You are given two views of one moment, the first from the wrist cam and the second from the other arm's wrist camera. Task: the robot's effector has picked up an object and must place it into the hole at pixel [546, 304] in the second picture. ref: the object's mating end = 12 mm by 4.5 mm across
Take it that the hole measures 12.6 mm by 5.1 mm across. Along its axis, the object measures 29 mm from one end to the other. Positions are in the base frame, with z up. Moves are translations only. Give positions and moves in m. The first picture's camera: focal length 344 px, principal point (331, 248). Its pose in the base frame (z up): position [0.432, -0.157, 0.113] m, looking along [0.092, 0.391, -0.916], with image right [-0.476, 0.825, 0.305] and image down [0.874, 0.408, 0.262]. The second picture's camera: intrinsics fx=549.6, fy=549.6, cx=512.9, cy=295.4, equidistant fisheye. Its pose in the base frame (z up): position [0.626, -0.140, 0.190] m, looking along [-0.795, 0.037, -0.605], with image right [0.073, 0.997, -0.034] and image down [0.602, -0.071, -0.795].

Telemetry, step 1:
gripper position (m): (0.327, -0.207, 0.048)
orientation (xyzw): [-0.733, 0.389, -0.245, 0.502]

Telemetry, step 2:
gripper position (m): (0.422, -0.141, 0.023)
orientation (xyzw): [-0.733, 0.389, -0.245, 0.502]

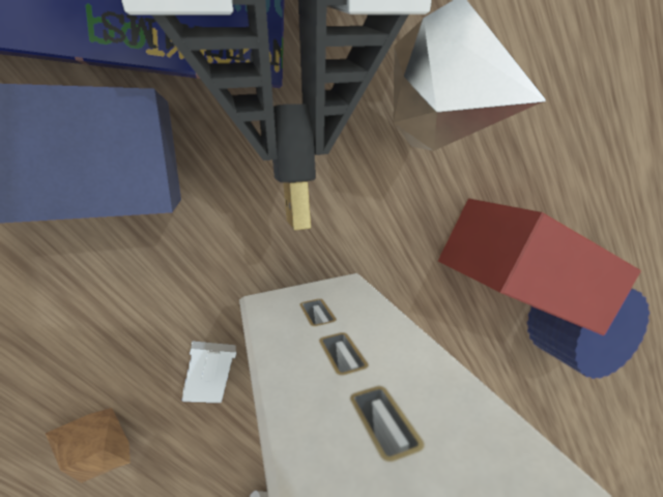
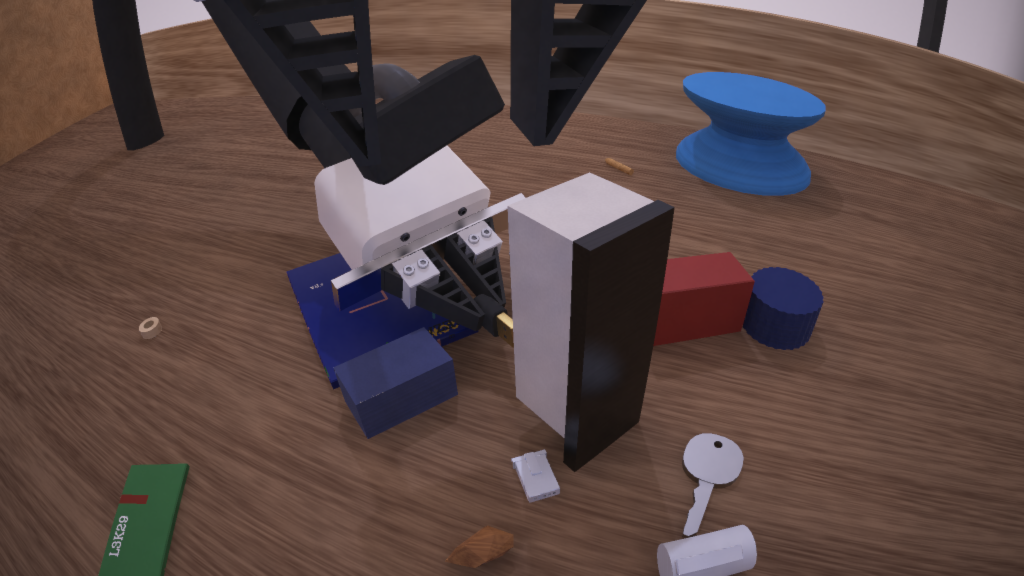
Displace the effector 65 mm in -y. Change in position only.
(0.000, -0.065, 0.000)
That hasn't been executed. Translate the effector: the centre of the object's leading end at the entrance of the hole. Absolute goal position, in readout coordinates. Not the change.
(0.439, -0.129, 0.054)
